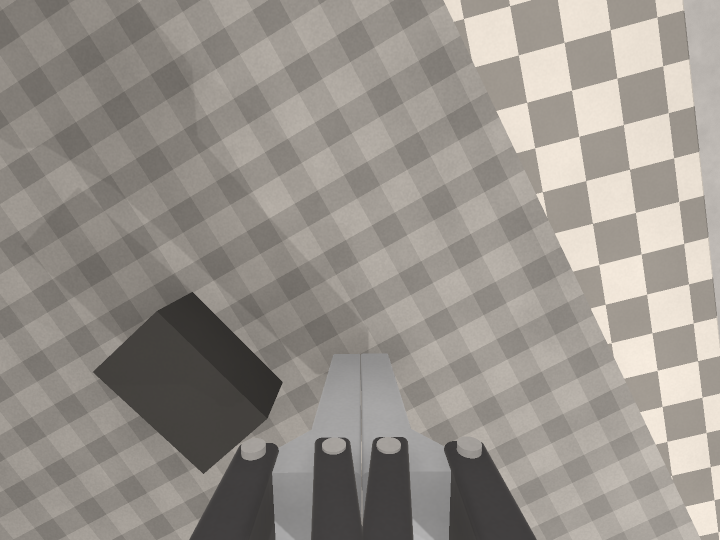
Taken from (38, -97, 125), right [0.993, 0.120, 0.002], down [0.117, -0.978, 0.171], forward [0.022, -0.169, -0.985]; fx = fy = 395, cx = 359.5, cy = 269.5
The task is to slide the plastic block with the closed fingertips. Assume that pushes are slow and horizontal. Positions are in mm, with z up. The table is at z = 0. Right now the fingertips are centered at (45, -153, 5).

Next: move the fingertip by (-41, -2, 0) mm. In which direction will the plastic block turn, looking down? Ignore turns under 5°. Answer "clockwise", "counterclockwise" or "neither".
clockwise
